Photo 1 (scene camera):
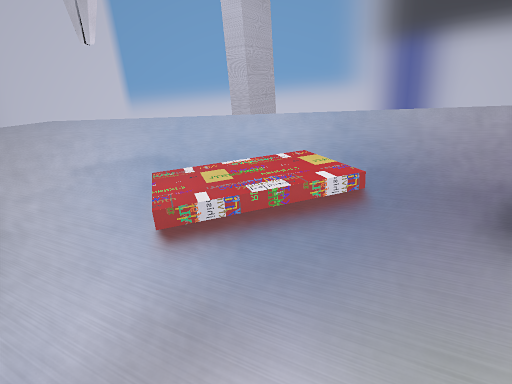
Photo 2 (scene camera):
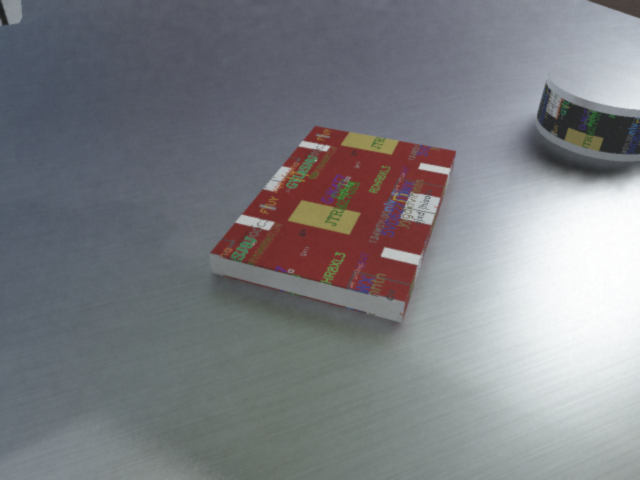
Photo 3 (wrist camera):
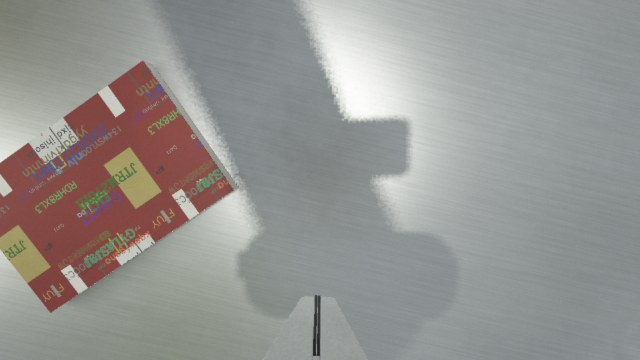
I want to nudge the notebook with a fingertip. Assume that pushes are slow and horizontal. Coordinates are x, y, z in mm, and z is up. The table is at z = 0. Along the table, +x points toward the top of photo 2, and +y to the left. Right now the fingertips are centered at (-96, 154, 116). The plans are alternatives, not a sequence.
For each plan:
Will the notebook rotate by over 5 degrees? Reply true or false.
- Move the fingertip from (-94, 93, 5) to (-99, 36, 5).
true
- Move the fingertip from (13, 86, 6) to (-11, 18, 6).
true
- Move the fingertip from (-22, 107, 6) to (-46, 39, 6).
true
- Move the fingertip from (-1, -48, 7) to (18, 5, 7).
true
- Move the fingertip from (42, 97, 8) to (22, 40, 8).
true
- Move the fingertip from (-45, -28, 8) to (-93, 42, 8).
true
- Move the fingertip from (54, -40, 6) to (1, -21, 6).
true
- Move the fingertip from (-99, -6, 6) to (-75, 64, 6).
true
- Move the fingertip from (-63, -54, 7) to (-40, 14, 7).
false
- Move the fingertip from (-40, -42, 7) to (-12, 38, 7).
true
